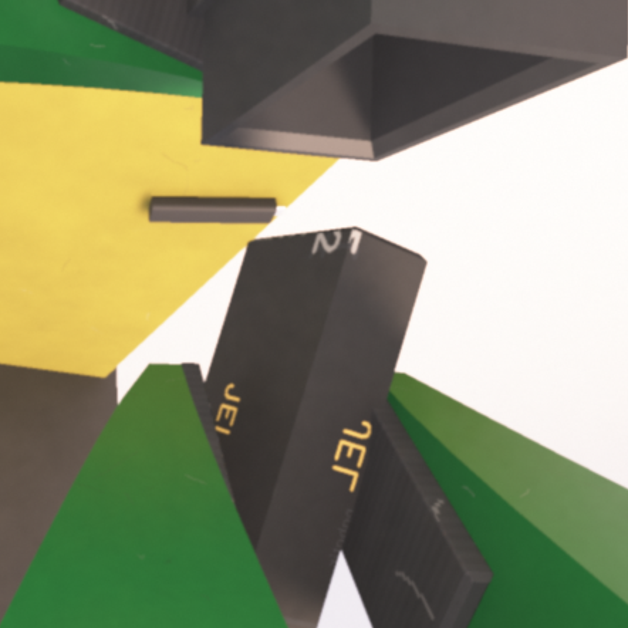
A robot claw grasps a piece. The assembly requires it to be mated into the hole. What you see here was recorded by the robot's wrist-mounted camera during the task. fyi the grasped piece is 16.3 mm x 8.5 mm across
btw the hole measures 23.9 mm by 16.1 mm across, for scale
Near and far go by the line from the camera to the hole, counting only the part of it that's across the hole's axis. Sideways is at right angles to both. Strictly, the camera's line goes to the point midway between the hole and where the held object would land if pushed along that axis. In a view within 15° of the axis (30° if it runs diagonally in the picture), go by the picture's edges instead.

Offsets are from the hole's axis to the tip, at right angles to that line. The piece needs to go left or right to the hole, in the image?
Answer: Right
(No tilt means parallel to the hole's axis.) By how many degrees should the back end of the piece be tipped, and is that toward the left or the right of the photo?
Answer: 14.2°, toward the right.
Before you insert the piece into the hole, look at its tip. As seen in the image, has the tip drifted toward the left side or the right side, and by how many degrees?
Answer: The right side, 14.2 degrees
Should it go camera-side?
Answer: Yes.
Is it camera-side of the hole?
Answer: No.
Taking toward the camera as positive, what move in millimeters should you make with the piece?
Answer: 5 mm
